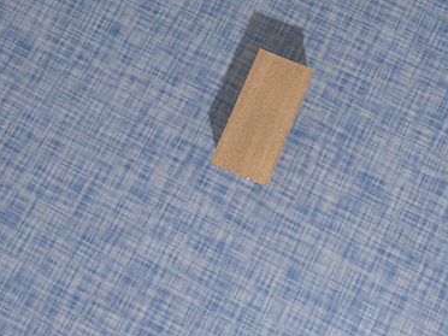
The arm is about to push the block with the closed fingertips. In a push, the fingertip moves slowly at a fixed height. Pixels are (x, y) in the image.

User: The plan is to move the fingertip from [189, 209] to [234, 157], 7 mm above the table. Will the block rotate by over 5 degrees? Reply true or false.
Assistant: false
